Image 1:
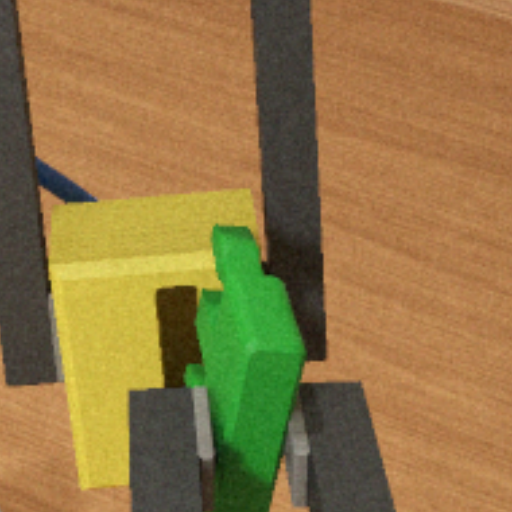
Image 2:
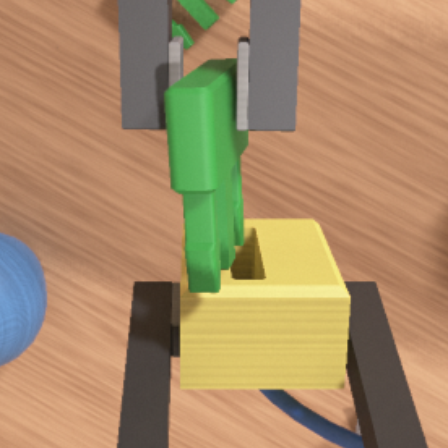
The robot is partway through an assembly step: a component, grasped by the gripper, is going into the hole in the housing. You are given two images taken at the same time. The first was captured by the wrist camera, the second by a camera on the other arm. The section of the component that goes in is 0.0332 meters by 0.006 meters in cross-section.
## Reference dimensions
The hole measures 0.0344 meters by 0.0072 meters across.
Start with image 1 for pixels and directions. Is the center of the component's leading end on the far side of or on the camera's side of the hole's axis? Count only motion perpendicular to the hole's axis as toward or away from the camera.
Camera's side
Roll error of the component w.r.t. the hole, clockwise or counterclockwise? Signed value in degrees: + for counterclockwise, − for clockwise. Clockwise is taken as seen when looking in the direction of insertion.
-13
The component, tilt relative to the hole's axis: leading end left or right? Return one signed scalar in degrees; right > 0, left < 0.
-4
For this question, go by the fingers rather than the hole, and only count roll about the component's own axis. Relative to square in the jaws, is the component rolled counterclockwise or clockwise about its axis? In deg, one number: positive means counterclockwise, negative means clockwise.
-10
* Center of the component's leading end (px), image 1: (216, 305)
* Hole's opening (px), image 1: (183, 372)
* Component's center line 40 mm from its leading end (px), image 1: (252, 454)
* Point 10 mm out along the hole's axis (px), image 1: (186, 406)
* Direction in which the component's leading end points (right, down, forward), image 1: [-0.09, -0.54, 0.83]
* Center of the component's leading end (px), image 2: (218, 264)
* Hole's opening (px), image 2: (244, 251)
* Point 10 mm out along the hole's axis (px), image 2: (245, 209)
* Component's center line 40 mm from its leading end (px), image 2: (207, 74)
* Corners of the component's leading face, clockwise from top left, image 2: (218, 240), (244, 241), (218, 293), (188, 292)
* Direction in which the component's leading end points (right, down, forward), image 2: [0.06, 0.94, 0.34]
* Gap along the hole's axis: 2.1 mm
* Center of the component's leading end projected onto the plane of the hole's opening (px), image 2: (218, 274)
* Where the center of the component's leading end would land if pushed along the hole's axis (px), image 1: (215, 299)
